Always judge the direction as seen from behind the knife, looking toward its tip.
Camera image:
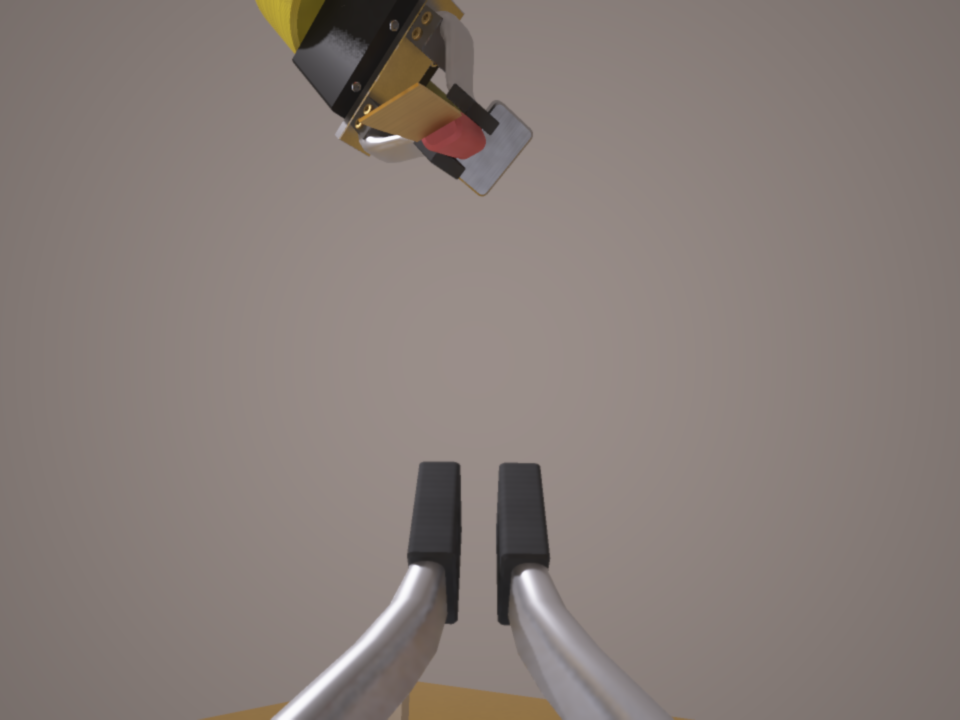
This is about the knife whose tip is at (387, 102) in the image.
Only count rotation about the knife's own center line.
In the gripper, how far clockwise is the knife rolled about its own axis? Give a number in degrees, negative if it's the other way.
-23.9
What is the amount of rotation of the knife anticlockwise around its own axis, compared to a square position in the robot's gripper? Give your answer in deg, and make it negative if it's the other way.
23.9
